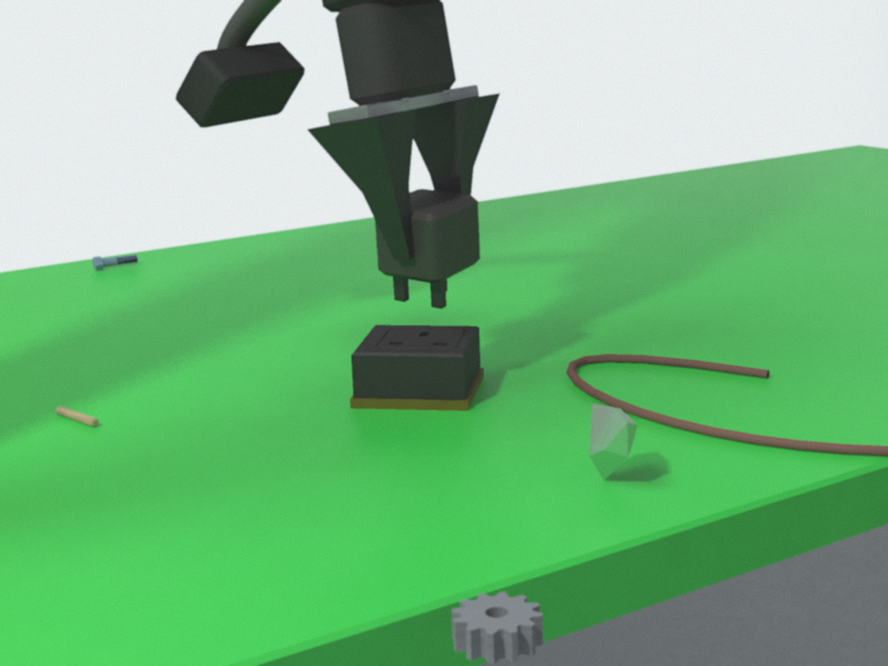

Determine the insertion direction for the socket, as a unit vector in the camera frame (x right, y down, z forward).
[0.03, 0.96, 0.27]
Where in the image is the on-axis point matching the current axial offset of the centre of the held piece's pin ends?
(420, 300)
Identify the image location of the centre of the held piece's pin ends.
(431, 297)
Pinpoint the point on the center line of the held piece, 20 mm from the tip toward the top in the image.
(429, 259)
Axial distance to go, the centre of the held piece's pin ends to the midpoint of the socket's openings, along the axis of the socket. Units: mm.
19 mm
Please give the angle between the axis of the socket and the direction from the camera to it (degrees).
74
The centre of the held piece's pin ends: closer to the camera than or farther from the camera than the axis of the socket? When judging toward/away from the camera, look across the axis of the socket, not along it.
Farther
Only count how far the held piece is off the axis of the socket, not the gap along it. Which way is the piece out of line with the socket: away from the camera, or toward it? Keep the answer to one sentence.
It is out of line away from the camera.
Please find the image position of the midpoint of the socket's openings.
(421, 338)
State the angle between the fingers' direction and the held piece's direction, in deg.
13
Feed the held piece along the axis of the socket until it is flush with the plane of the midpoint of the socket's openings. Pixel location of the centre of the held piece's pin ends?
(432, 335)
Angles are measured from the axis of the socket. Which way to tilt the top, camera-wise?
Away from the camera.
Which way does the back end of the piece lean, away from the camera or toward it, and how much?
Toward the camera, 5 degrees.
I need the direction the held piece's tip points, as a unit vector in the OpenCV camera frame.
[0.05, 0.93, 0.36]
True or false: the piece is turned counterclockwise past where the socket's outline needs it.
False
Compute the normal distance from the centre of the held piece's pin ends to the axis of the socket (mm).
7
